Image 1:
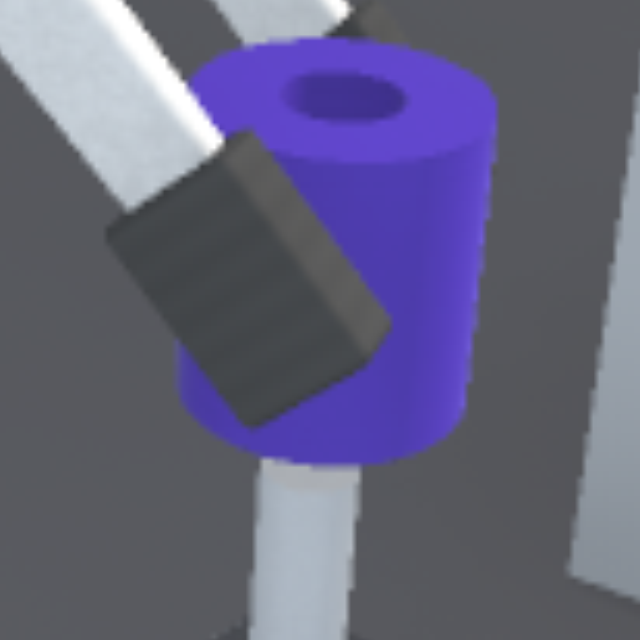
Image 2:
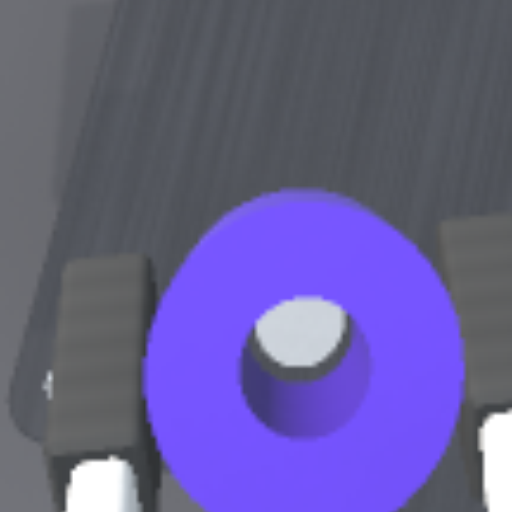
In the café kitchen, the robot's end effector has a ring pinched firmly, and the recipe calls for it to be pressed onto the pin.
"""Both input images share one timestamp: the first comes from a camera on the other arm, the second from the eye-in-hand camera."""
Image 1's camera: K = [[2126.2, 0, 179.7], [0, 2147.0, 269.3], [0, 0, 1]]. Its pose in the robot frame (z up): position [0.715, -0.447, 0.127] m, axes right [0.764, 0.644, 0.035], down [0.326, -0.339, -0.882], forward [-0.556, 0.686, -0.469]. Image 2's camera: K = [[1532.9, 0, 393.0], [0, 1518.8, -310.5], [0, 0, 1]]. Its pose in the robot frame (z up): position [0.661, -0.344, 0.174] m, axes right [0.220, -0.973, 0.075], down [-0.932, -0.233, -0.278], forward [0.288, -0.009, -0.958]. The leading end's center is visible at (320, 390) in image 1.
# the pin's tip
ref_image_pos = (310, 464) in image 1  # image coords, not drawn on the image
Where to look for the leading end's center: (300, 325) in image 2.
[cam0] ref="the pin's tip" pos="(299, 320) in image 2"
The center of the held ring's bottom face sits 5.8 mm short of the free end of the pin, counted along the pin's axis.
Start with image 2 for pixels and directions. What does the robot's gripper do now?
It's lined up and straight, so slide it straight on.
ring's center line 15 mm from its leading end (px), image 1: (336, 178)
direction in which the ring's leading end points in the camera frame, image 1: [-0.03, 0.88, 0.47]
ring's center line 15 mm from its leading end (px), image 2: (303, 354)
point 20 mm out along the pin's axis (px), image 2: (305, 358)
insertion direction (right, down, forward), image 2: [-0.08, 0.28, 0.96]
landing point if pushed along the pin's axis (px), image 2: (298, 315)
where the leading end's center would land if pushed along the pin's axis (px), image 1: (314, 465)
